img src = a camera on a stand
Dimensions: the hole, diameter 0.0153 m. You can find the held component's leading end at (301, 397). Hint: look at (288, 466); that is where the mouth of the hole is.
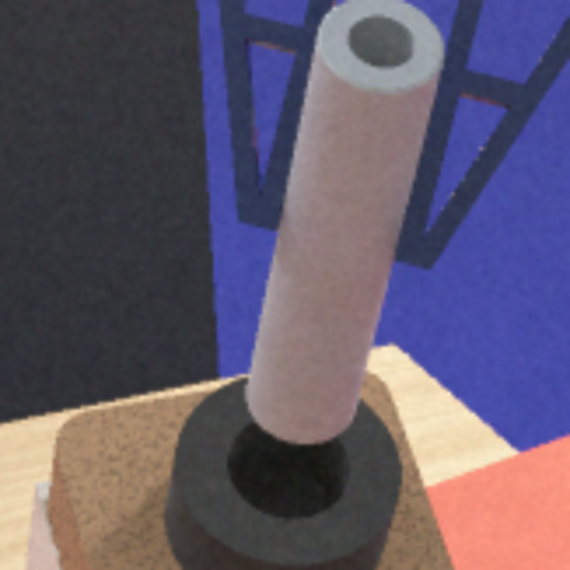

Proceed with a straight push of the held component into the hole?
No. Shift the held component 0.07 cm toward the camera. Then slide it straight in.
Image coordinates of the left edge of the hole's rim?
(228, 452)
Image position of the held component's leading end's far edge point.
(311, 353)
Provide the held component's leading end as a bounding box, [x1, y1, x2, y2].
[246, 351, 356, 443]
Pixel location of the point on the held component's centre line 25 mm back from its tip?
(329, 274)
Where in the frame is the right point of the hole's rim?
(349, 479)
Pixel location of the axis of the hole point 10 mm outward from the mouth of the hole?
(299, 421)
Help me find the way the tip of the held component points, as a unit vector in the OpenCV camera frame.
[-0.18, 0.61, 0.77]
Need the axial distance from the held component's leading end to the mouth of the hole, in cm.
1.41
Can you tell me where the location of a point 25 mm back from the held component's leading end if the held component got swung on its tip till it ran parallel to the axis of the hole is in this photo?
(329, 274)
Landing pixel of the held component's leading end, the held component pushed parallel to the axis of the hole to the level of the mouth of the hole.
(287, 460)
